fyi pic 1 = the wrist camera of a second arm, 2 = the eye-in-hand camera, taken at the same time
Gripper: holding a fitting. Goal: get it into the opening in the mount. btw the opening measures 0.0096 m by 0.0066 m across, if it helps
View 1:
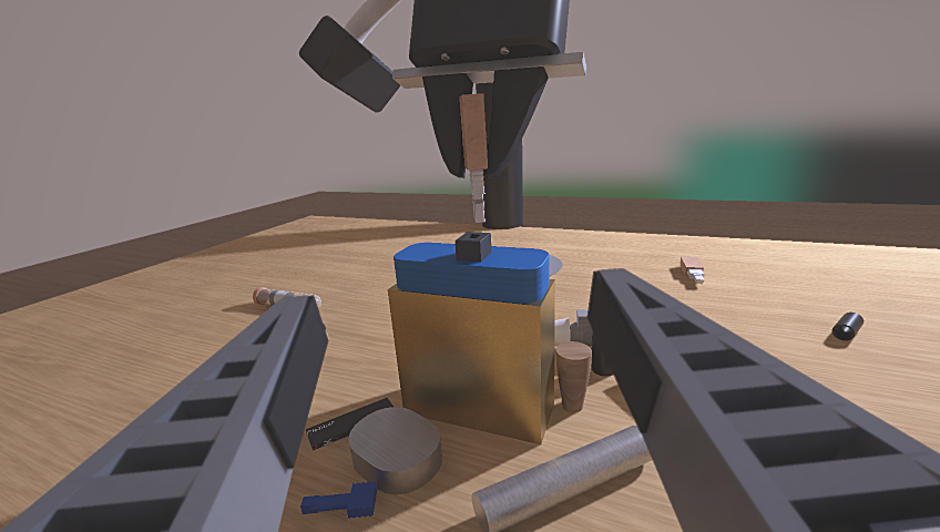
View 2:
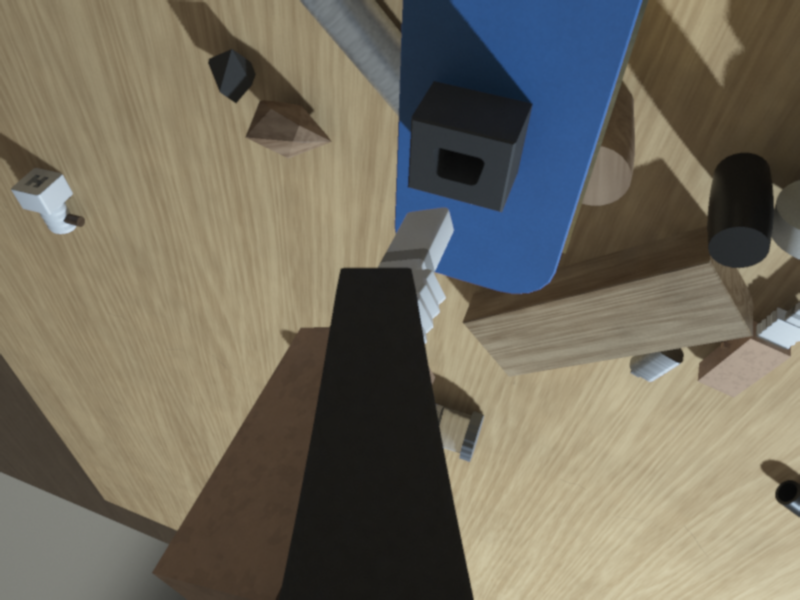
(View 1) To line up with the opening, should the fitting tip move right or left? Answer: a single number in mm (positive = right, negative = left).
-4.3
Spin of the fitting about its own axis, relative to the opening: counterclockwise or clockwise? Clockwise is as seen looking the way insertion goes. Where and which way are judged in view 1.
Counterclockwise
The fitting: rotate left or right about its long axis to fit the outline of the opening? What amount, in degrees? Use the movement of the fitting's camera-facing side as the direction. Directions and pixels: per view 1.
Left, 27 degrees
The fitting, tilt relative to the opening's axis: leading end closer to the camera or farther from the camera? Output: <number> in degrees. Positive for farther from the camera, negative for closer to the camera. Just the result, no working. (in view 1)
0
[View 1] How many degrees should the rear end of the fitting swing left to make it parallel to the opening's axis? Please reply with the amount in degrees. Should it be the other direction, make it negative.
-1
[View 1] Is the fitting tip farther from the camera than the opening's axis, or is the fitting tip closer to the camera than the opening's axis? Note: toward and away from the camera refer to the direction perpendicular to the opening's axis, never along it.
Closer
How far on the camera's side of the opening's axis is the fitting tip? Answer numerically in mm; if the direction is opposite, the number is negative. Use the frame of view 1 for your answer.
+3.0
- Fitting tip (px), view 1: (479, 221)
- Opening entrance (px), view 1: (473, 236)
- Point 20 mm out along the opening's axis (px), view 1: (471, 203)
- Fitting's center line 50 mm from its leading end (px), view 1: (473, 132)
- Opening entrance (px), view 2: (457, 167)
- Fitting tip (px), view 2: (432, 221)
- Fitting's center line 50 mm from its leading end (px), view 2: (311, 461)
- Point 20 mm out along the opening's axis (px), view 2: (421, 239)
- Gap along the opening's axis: 9.9 mm
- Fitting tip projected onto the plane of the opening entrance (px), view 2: (449, 187)
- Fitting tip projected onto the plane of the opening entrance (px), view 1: (480, 237)
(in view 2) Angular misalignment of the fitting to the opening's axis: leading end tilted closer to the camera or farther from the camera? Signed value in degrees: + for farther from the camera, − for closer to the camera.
+1
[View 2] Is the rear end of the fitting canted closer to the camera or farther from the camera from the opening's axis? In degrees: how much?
Closer, 1 degree
